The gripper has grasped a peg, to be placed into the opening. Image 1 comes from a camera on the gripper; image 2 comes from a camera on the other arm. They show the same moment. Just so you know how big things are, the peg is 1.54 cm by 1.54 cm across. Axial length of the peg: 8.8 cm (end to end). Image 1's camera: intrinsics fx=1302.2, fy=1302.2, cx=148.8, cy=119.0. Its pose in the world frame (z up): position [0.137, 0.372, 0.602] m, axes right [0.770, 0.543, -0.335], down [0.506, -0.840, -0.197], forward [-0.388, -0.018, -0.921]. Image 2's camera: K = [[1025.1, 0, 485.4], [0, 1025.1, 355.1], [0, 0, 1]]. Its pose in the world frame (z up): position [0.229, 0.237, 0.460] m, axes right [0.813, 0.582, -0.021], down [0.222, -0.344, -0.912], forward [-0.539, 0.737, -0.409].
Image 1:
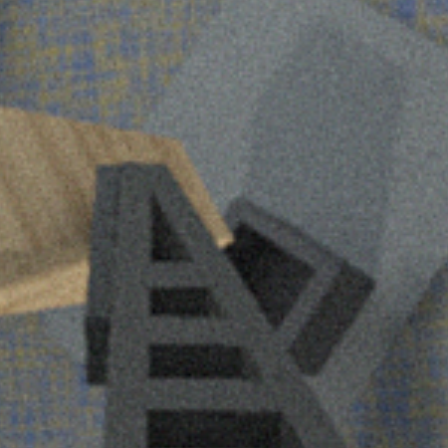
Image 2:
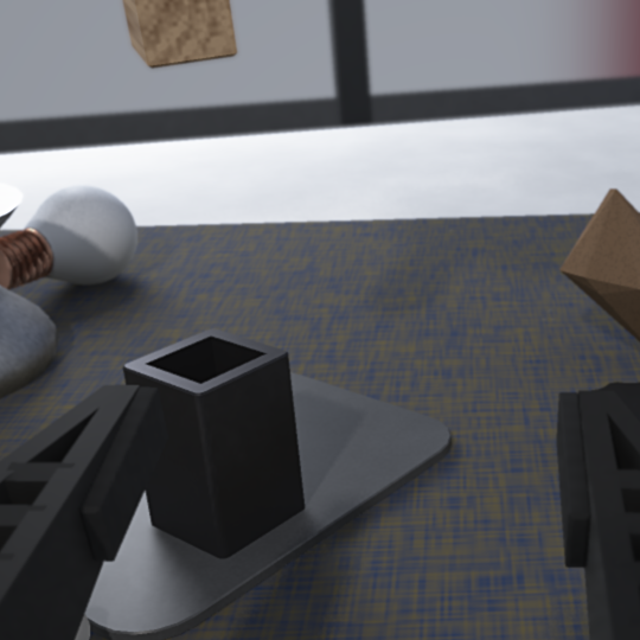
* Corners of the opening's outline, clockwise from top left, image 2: (144, 363), (210, 335), (267, 353), (200, 384)
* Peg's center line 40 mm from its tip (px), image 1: (38, 216)
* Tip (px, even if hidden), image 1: (160, 217)

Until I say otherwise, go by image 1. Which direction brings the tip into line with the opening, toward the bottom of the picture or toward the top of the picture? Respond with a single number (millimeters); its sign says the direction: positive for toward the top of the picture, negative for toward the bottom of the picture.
-5

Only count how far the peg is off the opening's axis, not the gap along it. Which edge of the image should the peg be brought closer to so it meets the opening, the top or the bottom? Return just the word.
bottom
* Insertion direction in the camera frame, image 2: [0.02, 0.91, 0.41]
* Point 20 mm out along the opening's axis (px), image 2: (192, 261)
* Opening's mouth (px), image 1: (252, 284)

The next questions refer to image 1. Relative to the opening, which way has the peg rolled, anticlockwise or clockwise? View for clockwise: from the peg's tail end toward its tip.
Clockwise

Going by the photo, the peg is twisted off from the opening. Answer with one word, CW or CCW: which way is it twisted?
CW

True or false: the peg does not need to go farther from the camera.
False

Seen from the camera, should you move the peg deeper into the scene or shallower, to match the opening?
Deeper

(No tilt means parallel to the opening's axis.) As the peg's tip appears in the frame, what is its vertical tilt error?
Tip tilted up

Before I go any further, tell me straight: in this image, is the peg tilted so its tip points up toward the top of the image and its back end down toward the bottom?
Yes
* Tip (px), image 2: (184, 53)
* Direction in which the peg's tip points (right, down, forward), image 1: [0.34, 0.07, 0.94]
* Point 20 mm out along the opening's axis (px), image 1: (220, 274)
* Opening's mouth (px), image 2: (206, 358)

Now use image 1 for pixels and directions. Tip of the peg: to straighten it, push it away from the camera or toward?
Toward
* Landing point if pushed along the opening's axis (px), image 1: (266, 258)
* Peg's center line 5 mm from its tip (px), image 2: (179, 24)
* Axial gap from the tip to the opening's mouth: 57 mm
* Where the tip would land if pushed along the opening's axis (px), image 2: (224, 349)

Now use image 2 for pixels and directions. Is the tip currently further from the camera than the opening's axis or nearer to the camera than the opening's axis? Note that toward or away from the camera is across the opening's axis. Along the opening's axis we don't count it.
Further

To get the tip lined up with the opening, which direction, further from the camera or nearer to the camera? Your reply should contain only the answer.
Nearer
